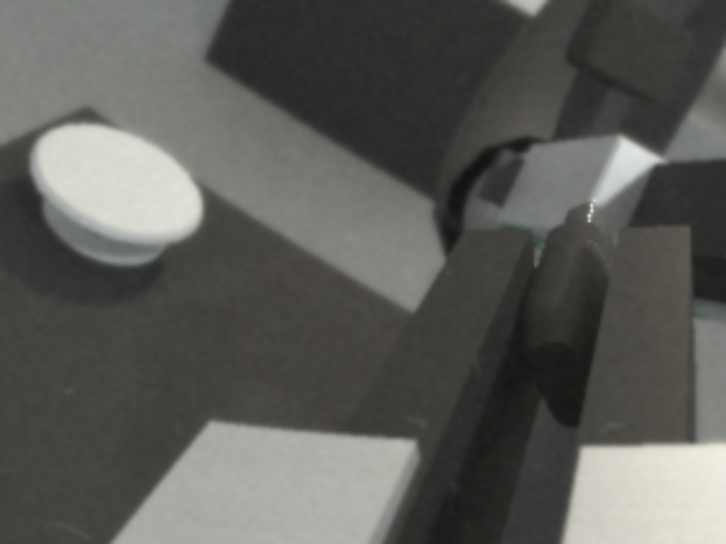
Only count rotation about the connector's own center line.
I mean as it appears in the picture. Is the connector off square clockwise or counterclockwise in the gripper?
counterclockwise
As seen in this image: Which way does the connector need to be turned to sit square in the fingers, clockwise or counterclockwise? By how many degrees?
19° clockwise
